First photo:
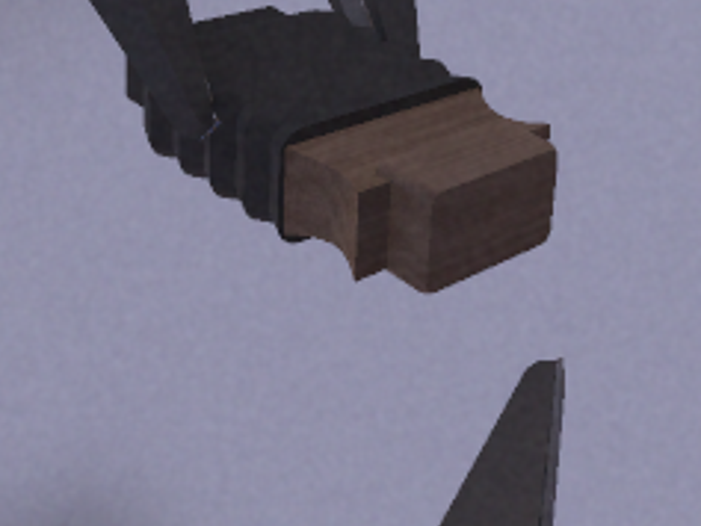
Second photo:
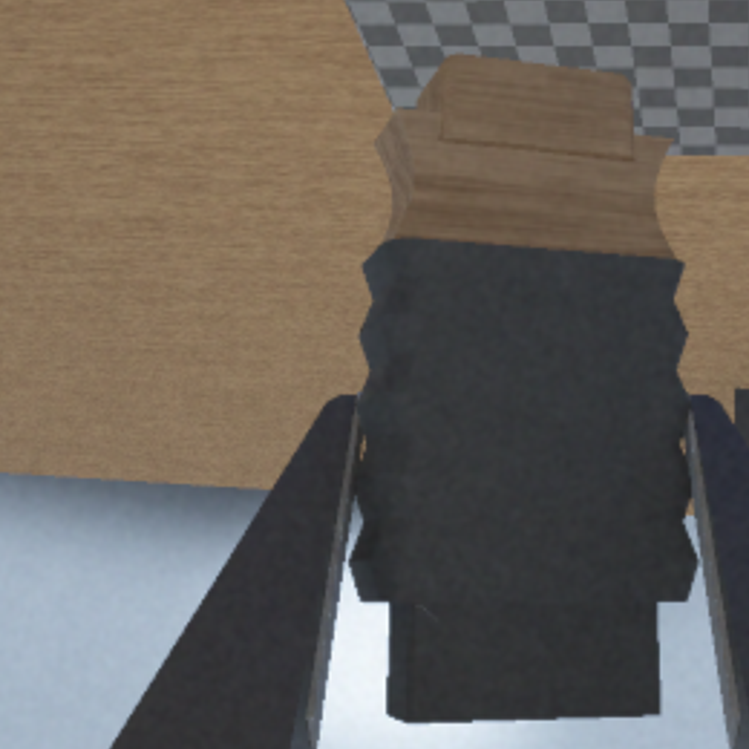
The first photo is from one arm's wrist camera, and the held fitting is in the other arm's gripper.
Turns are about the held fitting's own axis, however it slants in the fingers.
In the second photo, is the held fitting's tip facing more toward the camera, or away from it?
Away
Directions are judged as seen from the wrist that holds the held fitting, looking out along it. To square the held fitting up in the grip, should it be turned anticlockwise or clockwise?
Anticlockwise
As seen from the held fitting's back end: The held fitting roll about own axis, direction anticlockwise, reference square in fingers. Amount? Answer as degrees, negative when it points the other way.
-18.2
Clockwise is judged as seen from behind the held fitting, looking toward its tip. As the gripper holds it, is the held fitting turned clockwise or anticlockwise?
Clockwise
